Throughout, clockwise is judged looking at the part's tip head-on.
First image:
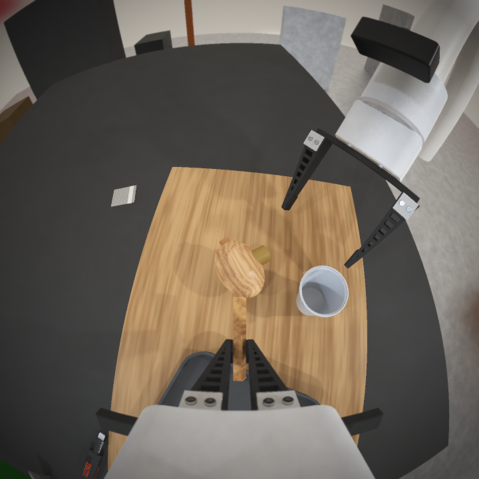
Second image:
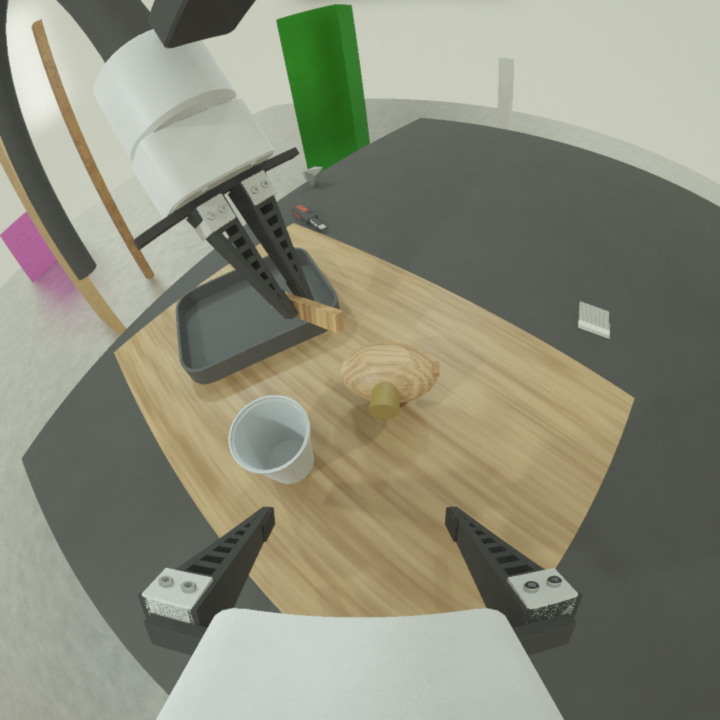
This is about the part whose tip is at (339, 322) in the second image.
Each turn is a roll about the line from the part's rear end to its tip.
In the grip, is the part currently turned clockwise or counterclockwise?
Clockwise
